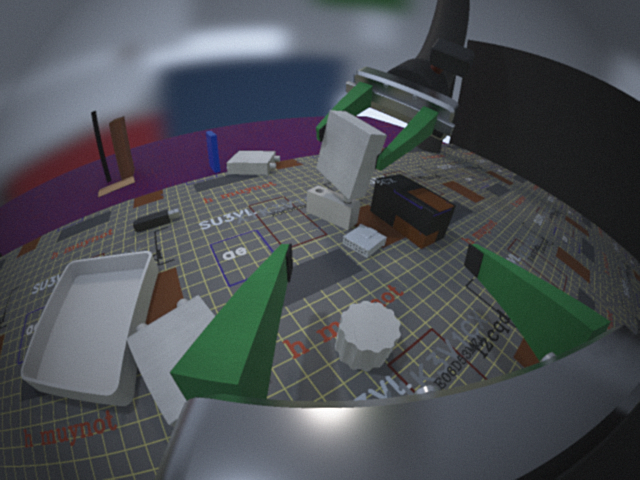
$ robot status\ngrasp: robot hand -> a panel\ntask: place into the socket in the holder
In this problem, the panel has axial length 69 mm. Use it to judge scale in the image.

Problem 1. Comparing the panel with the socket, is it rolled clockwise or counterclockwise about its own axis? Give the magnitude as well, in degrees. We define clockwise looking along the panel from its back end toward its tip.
clockwise, 21 degrees
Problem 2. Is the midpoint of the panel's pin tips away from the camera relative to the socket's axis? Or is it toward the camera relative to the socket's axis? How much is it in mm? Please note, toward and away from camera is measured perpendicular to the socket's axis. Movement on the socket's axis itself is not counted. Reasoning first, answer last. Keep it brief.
Tip at (336, 190), socket at (333, 195)
Gap along the axis ≈ 7.6 mm
Pushed straight in, it lands at (336, 197)
Its miss has a component of 1.2 px toward the camera
Scale that way ≈ 0.46 px/mm
Offset = 1.2 / 0.46 = 2.6 mm
Final answer: toward, 2.6 mm
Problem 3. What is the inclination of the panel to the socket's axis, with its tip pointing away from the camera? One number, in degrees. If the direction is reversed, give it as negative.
5
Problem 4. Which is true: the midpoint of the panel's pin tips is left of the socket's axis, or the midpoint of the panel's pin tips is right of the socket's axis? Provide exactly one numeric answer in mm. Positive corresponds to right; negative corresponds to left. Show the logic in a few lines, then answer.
Tip at (336, 190), socket at (333, 195)
Gap along the axis ≈ 7.6 mm
Pushed straight in, it lands at (336, 197)
Its miss has a component of 2.7 px right
Scale that way ≈ 1.04 px/mm
Offset = 2.7 / 1.04 = 2.6 mm
Final answer: 2.6
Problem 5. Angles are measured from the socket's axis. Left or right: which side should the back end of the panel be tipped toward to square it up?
Left
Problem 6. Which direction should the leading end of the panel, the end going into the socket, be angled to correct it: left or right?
right
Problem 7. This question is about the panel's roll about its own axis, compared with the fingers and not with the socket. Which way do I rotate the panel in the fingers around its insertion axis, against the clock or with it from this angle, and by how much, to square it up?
Against the clock, 21°
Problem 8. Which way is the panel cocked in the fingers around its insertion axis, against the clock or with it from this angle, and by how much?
With the clock, 21°
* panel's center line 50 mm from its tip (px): (350, 142)
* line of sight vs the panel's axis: 60 degrees
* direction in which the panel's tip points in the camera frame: [-0.21, 0.71, 0.68]
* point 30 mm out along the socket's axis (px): (336, 166)
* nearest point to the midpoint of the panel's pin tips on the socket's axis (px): (334, 188)
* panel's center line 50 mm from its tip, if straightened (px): (341, 139)
